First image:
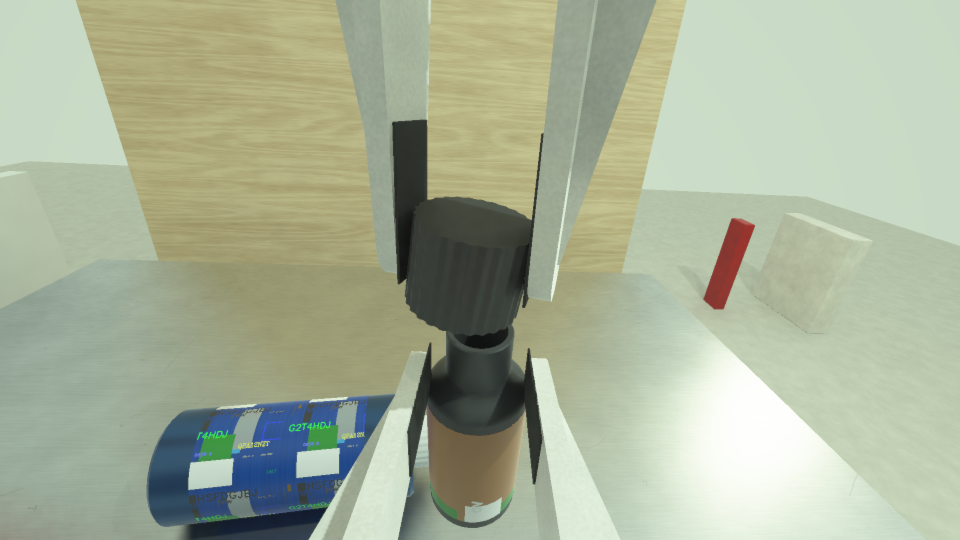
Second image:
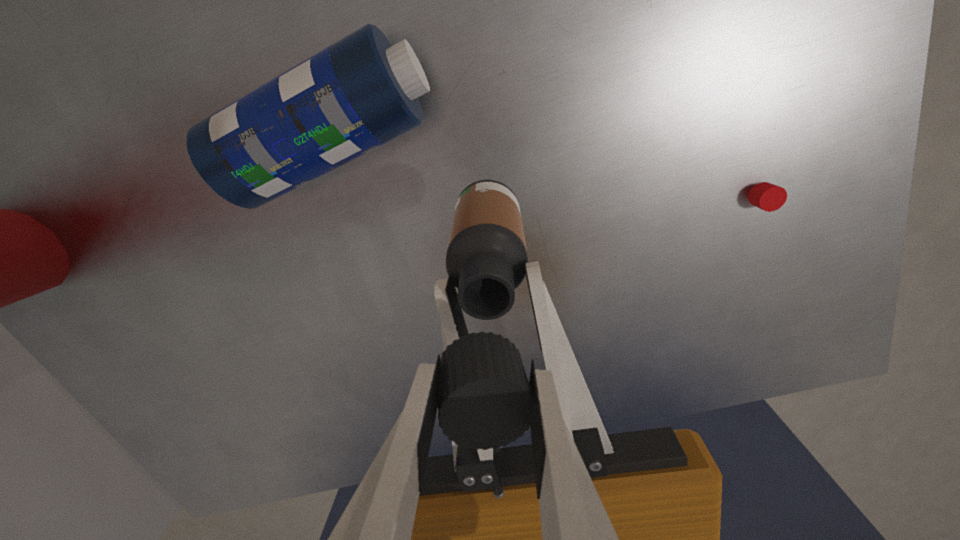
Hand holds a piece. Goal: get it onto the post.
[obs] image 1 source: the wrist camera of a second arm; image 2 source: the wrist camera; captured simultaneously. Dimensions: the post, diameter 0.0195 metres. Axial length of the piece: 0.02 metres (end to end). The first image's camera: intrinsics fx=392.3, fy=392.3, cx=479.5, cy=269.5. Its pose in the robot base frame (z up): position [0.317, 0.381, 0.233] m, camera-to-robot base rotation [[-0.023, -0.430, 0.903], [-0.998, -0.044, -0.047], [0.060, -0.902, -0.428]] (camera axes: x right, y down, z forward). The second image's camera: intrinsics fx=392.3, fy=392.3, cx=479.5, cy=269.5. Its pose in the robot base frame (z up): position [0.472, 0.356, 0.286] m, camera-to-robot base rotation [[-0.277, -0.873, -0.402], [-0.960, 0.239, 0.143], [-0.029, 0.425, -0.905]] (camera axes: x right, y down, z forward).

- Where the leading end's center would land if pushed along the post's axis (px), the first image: (460, 358)
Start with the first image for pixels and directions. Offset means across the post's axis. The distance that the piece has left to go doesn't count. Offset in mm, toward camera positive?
12 mm
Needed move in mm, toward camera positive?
-12 mm
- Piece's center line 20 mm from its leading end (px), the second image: (487, 415)
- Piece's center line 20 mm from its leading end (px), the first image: (477, 219)
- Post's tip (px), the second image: (486, 298)
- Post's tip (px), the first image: (480, 329)
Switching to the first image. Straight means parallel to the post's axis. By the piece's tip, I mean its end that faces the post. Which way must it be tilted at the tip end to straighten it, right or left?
right
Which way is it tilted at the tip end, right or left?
left
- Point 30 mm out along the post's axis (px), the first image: (485, 234)
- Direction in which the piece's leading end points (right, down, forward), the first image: [-0.18, 0.86, 0.47]
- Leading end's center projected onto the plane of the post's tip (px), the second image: (481, 327)
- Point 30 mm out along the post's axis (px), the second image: (485, 361)
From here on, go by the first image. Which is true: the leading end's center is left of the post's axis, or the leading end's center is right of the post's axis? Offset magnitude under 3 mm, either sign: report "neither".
Left
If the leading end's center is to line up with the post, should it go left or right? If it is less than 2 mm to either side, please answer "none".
Right
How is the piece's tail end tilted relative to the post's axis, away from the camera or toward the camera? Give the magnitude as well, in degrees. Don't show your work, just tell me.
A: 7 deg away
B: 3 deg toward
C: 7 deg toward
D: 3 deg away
D
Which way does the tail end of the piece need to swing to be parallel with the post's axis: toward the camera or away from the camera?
Toward
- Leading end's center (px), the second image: (480, 366)
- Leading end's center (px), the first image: (462, 299)
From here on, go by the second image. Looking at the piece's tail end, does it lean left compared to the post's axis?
No
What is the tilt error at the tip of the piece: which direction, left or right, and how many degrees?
Left, 7°
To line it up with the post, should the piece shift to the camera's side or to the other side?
the camera's side
